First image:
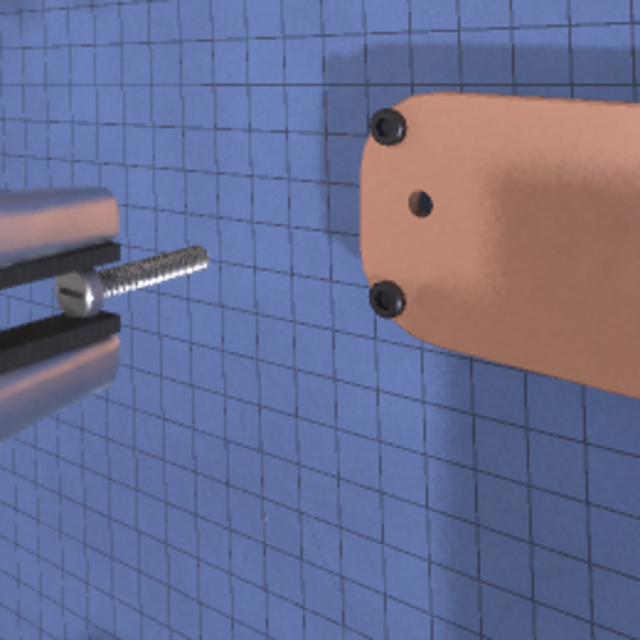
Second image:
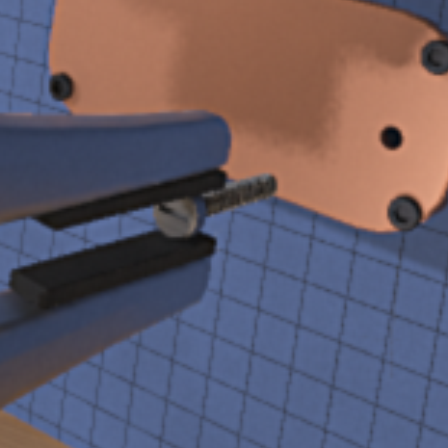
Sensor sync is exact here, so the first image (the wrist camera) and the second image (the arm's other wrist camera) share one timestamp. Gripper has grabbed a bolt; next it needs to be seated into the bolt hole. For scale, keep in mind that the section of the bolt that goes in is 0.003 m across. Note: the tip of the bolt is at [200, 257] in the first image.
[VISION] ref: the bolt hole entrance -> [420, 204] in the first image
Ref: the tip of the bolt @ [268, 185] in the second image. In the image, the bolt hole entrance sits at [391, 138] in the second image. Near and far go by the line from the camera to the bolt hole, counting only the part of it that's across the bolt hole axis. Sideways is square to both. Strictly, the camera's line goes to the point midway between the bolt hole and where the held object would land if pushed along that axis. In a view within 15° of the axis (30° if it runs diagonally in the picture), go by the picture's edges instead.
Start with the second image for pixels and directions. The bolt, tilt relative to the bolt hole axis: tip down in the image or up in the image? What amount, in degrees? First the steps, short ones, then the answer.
Tip at [268, 185]
20 mm back along its center line: [175, 212]
If it were straight, that would be at [178, 219]
The difference has a component of 7.9 px up in the image
At about 9.69 px/mm, that's 7.9 / 9.69 = 0.8 mm
Its tail end leans asin(0.8 / 20) = 2° that way, so its tip points down in the image
Answer: down, 2 deg

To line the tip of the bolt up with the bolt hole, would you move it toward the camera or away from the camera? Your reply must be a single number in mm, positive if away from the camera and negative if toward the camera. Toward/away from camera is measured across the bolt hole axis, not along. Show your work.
The second image: tip at [268, 185], bolt hole at [391, 138]
The first image: tip at [200, 257], bolt hole at [420, 204]
Let g be the gap along the axis, d the offset away from the second image's camera, and s the offset downward in the second image
s ≈ 0.0 mm
In the second image it looks 15.9 mm out along the axis: 0.4 g + 0.92 d = 15.9
In the first image it looks 25.4 mm out along the axis: 0.54 g - 0.8 d + 0.27 s = 25.4
Solving: g = 44.2 mm, d = -1.9 mm
Answer: 1.9

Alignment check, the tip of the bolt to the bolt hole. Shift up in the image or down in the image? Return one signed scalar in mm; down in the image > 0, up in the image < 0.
0.0
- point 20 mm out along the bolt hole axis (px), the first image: [336, 222]
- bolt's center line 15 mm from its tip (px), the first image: [107, 282]
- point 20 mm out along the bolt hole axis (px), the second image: [338, 158]
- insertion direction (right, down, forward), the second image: [0.56, -0.01, 0.83]
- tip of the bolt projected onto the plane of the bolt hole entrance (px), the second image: [402, 133]
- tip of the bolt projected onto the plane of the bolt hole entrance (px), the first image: [410, 211]
